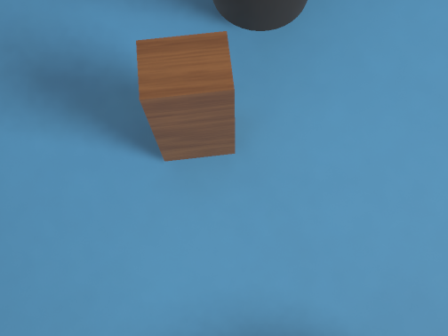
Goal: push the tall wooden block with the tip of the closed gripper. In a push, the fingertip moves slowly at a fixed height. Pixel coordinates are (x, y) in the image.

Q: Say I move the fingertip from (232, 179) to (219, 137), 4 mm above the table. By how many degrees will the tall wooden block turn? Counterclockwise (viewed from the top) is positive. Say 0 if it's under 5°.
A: 15
